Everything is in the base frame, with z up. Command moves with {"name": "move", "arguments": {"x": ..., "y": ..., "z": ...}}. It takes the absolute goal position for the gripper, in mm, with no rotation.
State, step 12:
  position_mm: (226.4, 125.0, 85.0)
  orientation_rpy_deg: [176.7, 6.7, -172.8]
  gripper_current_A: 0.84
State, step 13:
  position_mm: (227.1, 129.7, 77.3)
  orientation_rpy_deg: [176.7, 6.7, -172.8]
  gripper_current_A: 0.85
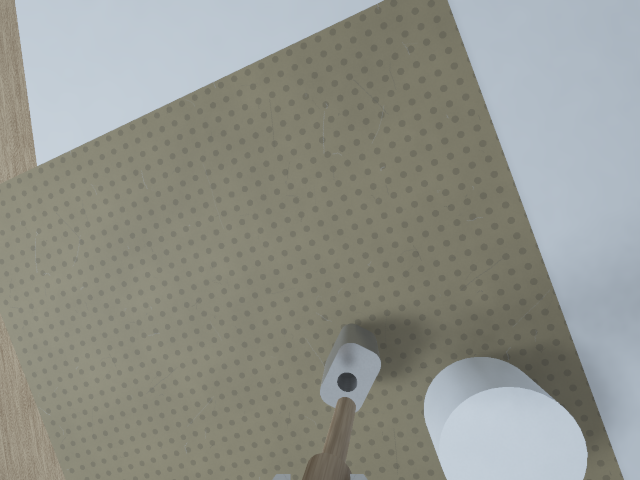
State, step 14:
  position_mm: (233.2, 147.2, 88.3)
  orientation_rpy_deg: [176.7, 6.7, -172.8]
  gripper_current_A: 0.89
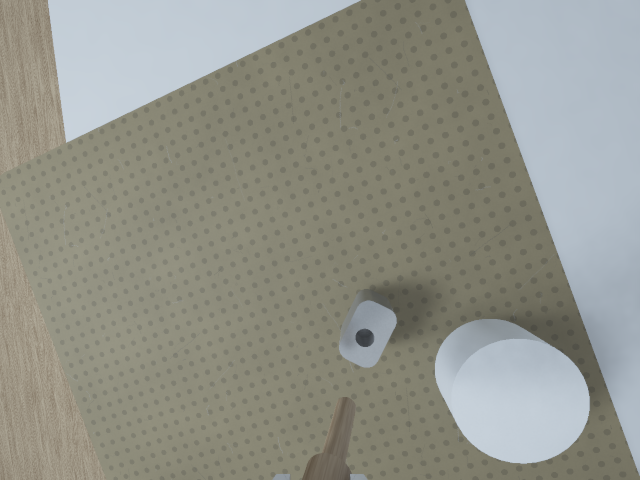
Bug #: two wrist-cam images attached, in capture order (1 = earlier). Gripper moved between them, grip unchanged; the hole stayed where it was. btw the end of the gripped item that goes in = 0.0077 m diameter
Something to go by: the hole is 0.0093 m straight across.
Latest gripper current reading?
0.89 A
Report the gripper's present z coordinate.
88.3 mm
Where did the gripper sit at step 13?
(227.1, 129.7, 77.3)
